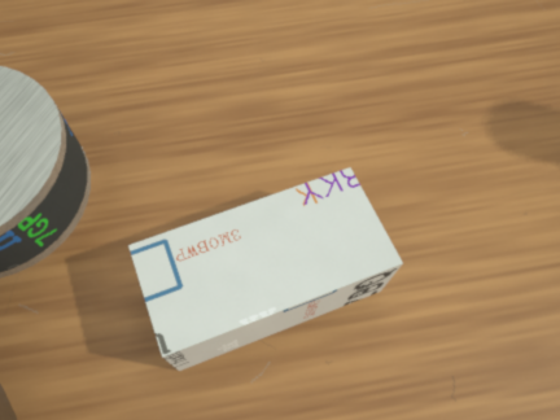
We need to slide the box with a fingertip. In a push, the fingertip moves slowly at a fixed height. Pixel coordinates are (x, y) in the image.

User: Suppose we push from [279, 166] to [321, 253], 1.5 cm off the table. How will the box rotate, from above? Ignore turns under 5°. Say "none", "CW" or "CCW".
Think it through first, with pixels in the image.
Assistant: In the image, it goes mostly down.
The center of mass is at [264, 270].
The push's line passes right of the center of mass.
Pushing down, right of the center of mass, turns it clockwise.
Answer: CW
